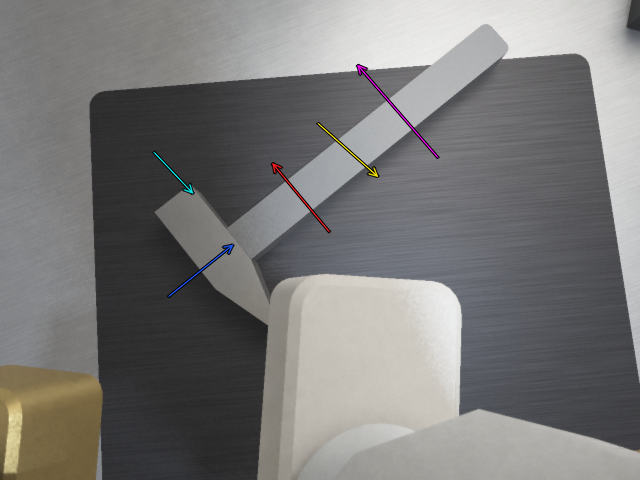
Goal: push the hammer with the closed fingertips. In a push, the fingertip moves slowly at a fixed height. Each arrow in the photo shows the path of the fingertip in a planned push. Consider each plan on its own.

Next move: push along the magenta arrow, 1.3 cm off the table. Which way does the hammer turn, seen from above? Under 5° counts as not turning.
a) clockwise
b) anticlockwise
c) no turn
b

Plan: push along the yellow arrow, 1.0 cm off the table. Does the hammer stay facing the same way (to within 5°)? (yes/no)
no

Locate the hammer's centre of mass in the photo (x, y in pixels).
(238, 240)
